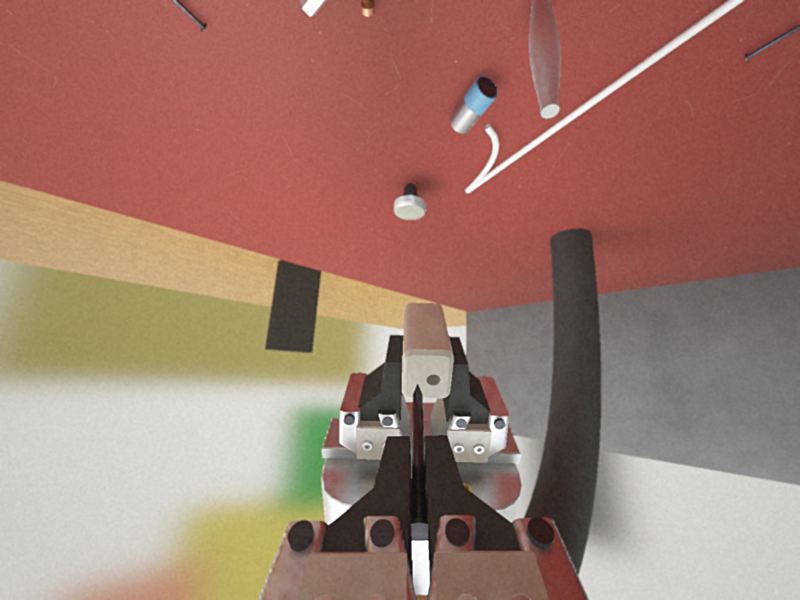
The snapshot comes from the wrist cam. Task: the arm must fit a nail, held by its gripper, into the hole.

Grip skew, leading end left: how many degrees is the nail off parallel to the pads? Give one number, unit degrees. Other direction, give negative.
-1
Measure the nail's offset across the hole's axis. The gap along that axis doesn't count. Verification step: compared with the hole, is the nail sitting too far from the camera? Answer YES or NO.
NO
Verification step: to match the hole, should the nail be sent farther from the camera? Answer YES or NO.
YES
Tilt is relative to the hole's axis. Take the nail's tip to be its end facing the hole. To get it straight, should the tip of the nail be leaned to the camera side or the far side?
Lean it 4° to the far side.
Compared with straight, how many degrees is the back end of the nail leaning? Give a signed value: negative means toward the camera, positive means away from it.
+4°
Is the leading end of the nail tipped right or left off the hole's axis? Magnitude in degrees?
1° right
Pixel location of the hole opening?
(433, 380)
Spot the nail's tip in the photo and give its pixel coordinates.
(417, 384)
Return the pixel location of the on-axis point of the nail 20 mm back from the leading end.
(418, 431)
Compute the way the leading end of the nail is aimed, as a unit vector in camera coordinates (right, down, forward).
[0.02, -0.46, 0.89]
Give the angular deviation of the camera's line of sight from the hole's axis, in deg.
39
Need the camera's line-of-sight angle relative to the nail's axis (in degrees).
43
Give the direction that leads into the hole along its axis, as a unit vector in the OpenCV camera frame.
[0.01, -0.40, 0.92]
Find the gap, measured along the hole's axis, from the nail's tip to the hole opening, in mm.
2.8
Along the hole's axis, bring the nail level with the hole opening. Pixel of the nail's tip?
(417, 379)
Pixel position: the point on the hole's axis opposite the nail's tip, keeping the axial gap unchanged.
(433, 385)
